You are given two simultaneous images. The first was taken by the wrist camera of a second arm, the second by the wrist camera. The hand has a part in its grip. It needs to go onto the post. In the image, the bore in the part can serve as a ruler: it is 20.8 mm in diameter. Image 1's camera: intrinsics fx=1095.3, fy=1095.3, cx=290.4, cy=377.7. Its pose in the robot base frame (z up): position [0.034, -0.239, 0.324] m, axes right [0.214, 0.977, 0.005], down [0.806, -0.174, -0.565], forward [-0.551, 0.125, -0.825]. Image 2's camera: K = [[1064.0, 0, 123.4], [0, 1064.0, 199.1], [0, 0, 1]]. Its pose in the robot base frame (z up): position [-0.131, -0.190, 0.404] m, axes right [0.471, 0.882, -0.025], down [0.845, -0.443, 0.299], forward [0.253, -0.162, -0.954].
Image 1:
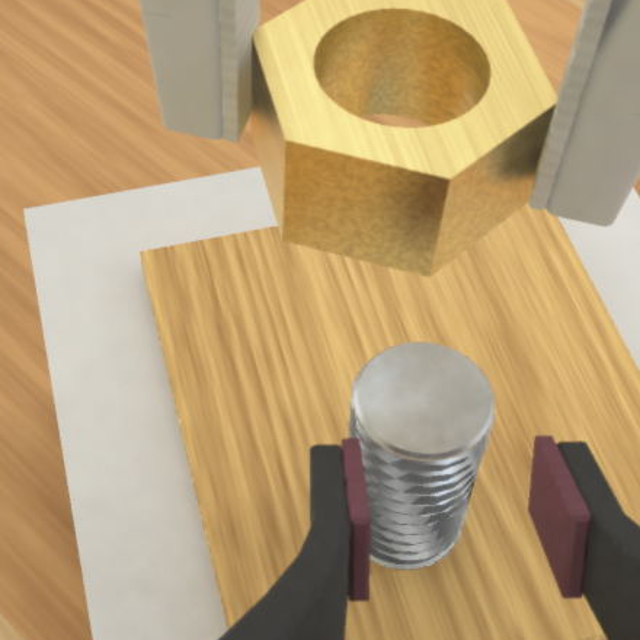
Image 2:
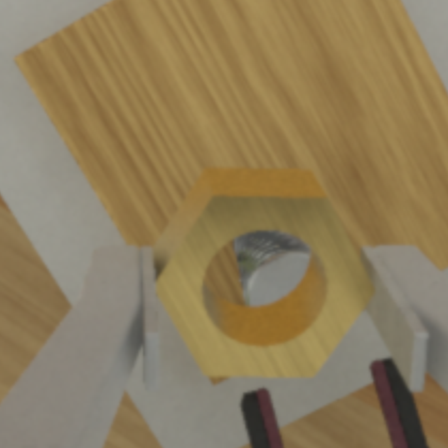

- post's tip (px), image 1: (424, 396)
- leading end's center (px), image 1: (387, 169)
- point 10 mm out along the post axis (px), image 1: (432, 353)
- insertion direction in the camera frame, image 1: [0.00, 0.57, 0.82]
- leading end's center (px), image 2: (252, 253)
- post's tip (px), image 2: (293, 297)
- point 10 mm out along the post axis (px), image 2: (300, 317)
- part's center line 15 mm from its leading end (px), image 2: (263, 284)
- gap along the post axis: 22 mm
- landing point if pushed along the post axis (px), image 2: (242, 214)
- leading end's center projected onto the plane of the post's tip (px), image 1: (375, 280)

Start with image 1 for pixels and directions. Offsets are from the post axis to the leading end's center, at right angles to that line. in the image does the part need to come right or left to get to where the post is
right

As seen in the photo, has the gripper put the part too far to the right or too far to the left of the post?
It has put it too far to the left.

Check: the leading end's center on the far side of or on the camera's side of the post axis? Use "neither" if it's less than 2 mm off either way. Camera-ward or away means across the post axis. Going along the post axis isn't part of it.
far side
